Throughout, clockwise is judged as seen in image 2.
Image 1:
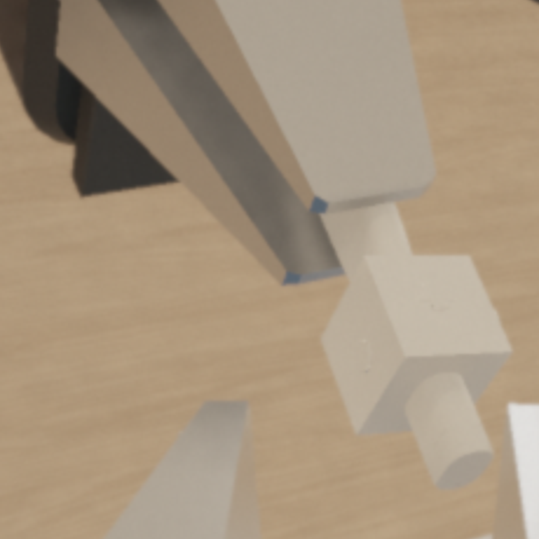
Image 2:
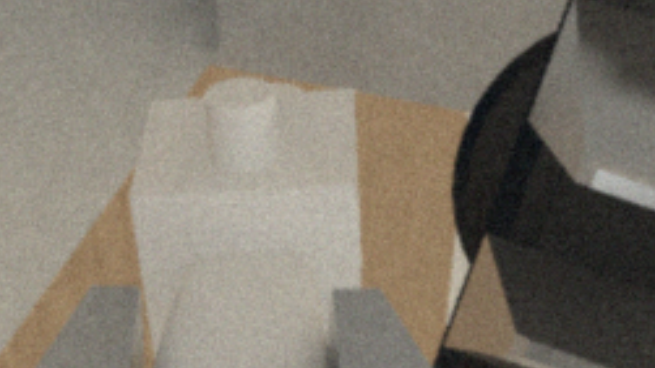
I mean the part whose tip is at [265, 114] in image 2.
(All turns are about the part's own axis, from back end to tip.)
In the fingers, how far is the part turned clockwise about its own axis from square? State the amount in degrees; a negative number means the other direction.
-6
